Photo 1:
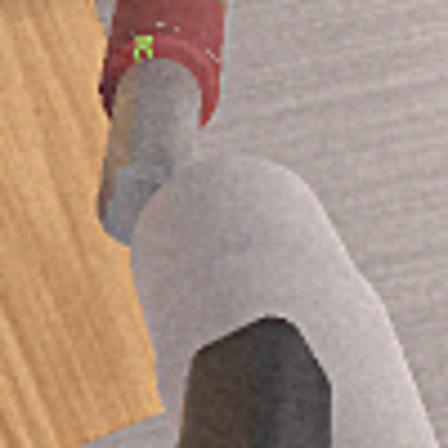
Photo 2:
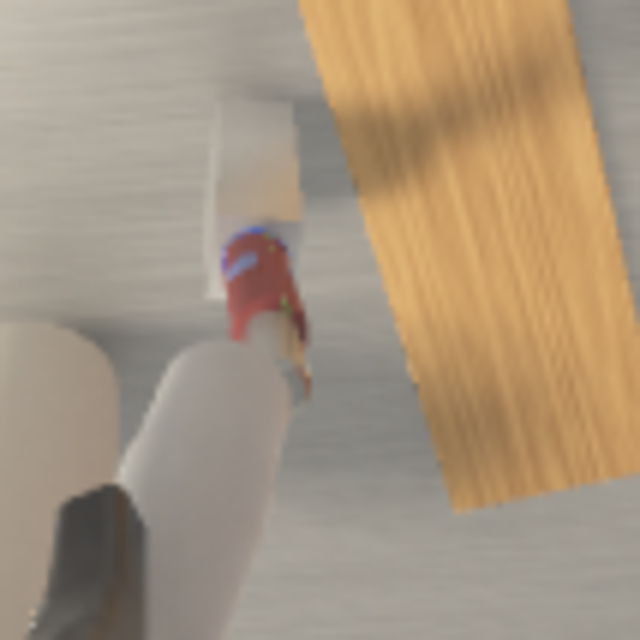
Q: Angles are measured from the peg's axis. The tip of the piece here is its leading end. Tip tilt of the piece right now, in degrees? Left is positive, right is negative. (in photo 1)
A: +9°
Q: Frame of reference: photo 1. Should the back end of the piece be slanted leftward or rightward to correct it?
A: It should be slanted leftward.
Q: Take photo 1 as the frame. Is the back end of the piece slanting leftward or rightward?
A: It slants rightward.
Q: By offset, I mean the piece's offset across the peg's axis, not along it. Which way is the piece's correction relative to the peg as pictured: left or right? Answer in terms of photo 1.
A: Left
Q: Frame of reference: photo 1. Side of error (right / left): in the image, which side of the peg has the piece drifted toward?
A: Right
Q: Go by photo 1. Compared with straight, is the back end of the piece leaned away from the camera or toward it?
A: Toward the camera
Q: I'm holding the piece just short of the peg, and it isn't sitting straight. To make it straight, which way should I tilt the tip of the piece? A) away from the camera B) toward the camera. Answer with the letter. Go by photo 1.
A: B
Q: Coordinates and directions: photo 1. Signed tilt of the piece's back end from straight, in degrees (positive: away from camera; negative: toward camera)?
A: -8°
